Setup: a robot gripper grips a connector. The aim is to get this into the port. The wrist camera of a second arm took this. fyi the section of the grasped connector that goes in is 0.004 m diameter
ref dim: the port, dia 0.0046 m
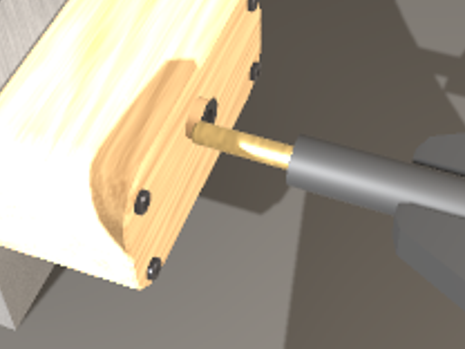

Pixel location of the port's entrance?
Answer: (207, 121)

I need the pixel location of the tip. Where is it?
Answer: (194, 131)

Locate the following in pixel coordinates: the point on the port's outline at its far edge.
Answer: (211, 122)

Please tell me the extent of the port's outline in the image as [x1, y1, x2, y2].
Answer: [202, 108, 212, 133]

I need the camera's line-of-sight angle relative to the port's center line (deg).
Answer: 73°

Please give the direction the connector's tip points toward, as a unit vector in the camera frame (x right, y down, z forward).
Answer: [-0.94, -0.24, 0.23]

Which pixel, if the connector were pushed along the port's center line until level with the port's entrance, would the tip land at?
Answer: (193, 131)

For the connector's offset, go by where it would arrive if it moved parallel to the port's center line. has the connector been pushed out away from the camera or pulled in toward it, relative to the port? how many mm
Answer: pulled in toward the camera, 6.6 mm

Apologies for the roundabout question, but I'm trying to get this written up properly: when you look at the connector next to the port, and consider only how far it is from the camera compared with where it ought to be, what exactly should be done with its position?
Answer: Move it farther from the camera

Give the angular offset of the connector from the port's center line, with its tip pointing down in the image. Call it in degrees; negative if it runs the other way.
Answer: 0
